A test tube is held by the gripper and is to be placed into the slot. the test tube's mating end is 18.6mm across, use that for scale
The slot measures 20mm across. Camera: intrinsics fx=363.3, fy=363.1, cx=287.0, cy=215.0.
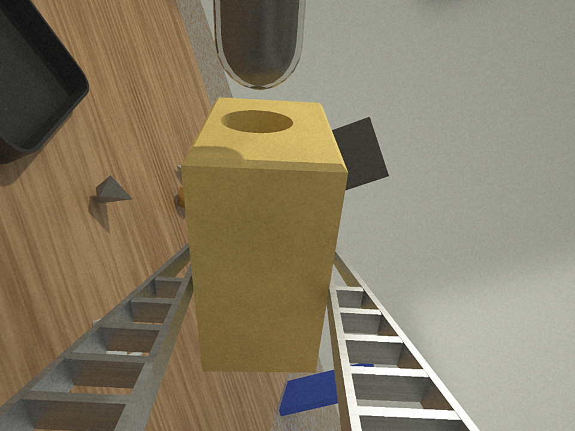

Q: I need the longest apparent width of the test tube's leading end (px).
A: 16
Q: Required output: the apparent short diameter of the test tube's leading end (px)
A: 4
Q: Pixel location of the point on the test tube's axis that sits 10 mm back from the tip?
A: [259, 39]
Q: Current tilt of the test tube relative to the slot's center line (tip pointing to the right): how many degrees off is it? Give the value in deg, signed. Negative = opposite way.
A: +0.1
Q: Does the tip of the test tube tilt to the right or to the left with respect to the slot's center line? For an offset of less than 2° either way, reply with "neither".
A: neither
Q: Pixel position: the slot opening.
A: [257, 120]
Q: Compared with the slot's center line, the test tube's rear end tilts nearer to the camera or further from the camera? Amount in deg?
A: 0.2° nearer
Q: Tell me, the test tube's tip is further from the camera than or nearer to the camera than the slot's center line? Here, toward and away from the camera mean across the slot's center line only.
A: Nearer
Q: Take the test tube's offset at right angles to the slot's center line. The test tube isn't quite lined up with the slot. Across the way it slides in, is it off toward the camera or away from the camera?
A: toward
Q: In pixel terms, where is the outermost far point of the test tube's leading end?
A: [258, 85]
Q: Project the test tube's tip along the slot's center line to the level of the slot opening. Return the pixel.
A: [257, 138]
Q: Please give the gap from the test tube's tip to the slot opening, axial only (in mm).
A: 12.0
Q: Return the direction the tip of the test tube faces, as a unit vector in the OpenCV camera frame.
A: [-0.06, 0.84, 0.53]
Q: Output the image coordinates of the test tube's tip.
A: [258, 87]
